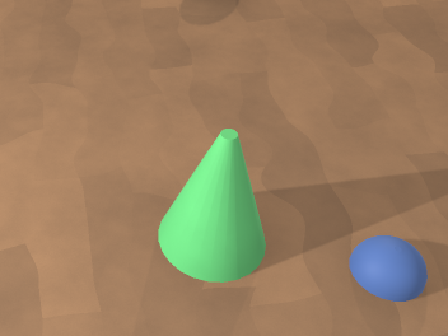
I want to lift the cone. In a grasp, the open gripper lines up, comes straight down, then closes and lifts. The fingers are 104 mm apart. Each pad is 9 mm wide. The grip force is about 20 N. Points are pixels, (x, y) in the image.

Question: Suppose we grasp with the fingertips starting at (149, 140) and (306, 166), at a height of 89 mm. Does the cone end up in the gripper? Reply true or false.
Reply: true
